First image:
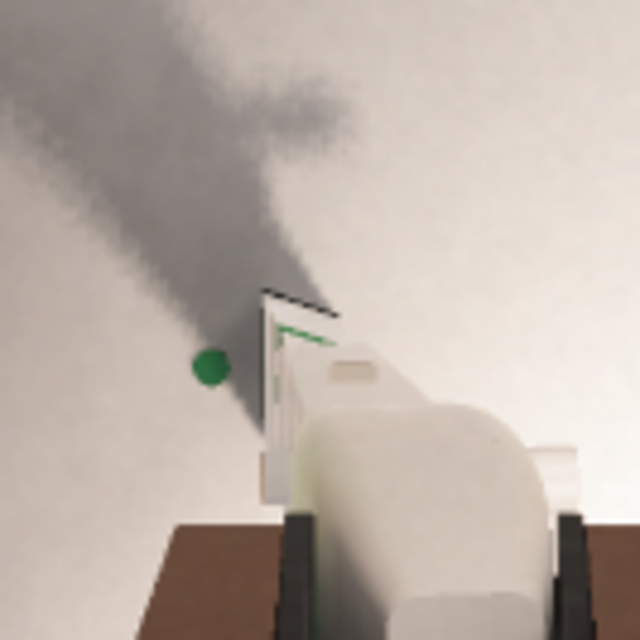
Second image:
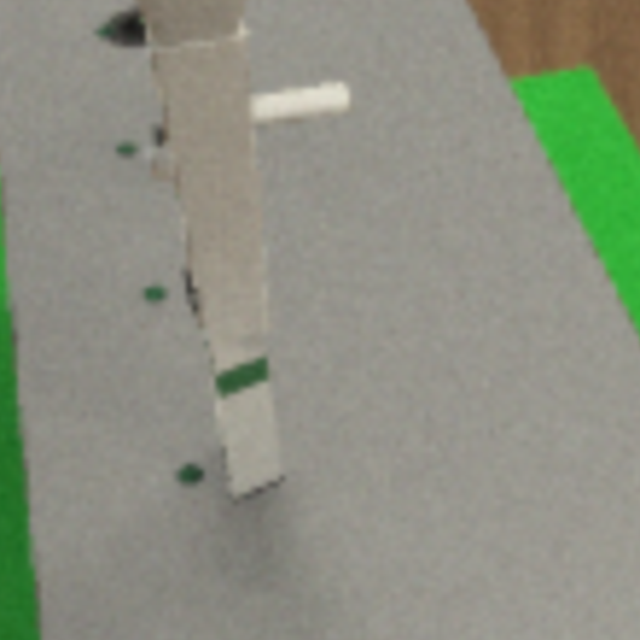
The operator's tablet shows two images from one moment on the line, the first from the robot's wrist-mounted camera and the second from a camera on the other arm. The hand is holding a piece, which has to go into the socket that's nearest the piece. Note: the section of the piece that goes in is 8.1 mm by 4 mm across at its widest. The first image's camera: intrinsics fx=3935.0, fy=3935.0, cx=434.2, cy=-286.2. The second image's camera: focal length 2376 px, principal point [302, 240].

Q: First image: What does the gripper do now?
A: It's lined up and straight, so push it straight in.
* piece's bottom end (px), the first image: [301, 365]
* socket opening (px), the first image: [301, 363]
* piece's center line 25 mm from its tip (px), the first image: [347, 464]
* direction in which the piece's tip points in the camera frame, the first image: [-0.12, -0.02, 0.99]
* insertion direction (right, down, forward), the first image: [-0.12, -0.02, 0.99]
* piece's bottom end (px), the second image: [252, 464]
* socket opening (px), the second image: [252, 465]
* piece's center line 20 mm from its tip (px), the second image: [222, 243]
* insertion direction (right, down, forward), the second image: [0.10, 0.85, 0.51]
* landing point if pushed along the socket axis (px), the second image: [252, 466]
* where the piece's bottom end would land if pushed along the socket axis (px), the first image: [300, 365]
